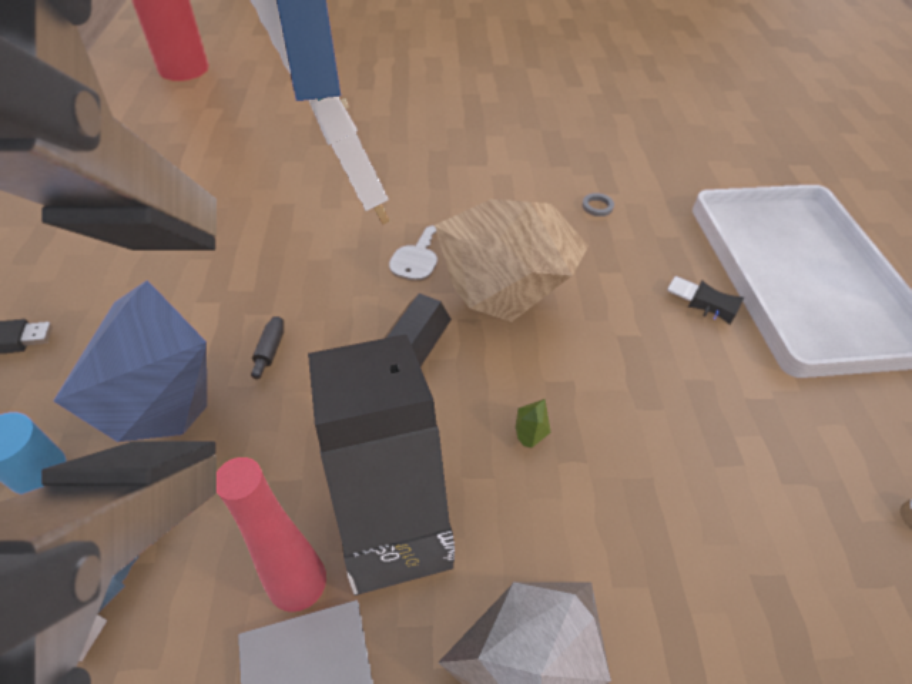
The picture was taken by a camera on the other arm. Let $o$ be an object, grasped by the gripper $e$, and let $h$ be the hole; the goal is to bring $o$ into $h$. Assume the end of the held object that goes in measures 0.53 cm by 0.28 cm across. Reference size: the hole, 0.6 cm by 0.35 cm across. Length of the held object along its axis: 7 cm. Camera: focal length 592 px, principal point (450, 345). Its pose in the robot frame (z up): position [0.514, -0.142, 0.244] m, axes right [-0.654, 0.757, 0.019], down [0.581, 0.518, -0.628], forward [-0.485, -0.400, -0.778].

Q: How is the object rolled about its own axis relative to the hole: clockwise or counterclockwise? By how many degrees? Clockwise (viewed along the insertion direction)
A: Can't tell exactly from this view: probably between 30 degrees clockwise and 10 degrees counterclockwise. I'd look again from closer, or from another side.

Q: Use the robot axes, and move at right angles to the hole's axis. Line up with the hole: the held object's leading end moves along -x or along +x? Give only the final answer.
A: -x

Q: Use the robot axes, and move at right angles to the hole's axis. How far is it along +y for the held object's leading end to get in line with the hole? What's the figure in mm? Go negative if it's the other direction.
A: -8

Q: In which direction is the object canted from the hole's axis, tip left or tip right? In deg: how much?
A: Right, 18 degrees

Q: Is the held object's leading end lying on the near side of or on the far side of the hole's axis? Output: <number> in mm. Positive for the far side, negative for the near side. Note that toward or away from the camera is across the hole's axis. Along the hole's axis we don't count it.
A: -8

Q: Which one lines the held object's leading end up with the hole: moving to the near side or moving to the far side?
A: Far side

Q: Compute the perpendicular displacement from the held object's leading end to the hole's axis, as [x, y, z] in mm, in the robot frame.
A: [-1.6, -8.1, -3.1]

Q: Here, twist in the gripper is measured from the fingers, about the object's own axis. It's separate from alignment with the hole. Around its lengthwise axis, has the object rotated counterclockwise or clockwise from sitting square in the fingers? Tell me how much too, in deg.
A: Hard to tell from this view: probably between 31 degrees clockwise and 8 degrees counterclockwise. A closer look or another angle would help.

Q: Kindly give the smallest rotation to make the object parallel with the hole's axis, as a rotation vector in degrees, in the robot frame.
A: [-5, -18, -7]

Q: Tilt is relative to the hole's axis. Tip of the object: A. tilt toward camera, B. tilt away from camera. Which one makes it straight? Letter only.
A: A

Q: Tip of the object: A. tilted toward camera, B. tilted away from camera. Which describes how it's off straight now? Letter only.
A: B

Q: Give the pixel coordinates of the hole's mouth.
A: (394, 368)

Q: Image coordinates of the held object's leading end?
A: (384, 220)

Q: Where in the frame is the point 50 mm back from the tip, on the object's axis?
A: (303, 59)

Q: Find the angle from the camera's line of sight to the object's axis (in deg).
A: 66 degrees

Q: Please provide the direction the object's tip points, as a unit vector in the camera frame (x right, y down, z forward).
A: [0.36, 0.71, 0.61]

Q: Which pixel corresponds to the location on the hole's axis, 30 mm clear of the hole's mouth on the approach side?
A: (383, 295)

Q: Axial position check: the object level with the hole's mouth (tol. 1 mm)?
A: No

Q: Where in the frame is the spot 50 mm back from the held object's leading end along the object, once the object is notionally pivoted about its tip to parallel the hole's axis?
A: (359, 40)

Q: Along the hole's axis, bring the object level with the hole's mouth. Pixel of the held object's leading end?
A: (407, 378)

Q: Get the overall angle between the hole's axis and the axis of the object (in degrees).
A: 19 degrees
